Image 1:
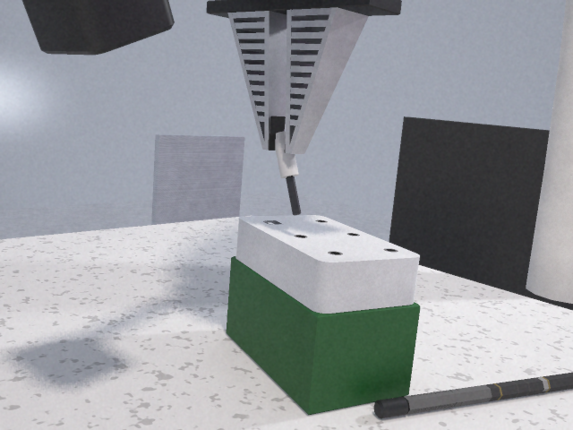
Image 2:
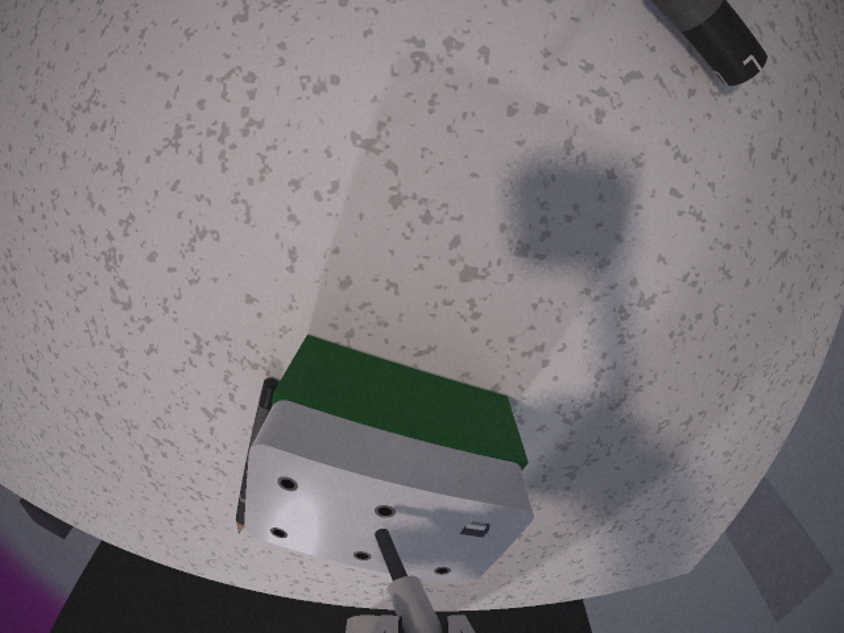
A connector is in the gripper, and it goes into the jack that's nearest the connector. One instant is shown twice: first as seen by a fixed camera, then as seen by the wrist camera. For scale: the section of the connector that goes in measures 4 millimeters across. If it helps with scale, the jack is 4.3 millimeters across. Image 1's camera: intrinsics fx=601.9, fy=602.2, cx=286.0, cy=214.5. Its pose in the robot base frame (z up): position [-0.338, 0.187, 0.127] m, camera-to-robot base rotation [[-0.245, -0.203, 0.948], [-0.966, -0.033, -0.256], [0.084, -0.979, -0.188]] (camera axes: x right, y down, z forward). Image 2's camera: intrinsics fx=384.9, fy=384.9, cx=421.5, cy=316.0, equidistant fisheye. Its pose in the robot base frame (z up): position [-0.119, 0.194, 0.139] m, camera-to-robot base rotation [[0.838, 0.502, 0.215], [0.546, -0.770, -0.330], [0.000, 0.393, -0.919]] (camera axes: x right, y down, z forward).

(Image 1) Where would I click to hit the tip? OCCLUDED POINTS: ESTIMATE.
(297, 214)
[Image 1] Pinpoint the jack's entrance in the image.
(300, 236)
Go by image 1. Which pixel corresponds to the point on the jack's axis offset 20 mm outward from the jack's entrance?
(304, 194)
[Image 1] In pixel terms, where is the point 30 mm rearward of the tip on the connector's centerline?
(284, 150)
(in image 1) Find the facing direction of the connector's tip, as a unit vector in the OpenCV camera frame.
[0.19, 0.98, -0.07]
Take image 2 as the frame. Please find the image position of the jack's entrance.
(385, 511)
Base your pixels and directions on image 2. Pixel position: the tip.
(380, 531)
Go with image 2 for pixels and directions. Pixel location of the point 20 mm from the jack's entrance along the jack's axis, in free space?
(380, 567)
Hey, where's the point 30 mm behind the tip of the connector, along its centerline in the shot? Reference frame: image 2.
(420, 624)
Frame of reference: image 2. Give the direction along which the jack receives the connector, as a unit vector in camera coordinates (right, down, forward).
[0.00, -0.39, 0.92]
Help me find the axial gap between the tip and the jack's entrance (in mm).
11 mm
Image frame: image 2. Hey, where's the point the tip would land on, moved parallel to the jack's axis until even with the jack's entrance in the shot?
(383, 502)
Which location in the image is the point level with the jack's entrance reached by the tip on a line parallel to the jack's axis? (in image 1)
(295, 237)
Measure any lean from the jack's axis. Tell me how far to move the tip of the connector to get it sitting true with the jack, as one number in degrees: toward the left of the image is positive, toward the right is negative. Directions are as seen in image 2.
-21°
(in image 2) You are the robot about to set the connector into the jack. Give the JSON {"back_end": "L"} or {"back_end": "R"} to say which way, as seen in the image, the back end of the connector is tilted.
{"back_end": "R"}
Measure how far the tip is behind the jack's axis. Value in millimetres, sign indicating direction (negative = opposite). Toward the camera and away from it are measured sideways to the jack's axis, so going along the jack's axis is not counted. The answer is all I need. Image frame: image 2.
-4
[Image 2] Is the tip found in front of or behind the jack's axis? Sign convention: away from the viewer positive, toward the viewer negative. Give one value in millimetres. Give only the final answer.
-4
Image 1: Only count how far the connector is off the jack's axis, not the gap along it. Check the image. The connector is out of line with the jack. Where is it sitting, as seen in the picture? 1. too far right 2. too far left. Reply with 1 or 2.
2
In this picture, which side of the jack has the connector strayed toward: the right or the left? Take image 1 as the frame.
It has strayed toward the left.
